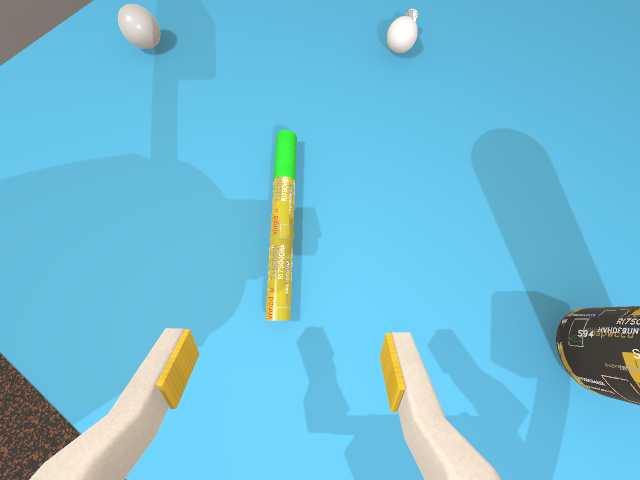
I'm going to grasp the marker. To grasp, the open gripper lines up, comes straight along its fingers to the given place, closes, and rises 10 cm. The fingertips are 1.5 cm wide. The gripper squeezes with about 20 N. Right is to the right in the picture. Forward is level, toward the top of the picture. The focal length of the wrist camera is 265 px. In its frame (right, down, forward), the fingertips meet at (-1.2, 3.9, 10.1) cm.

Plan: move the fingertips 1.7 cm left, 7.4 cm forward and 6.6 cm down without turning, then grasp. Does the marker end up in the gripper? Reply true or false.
true
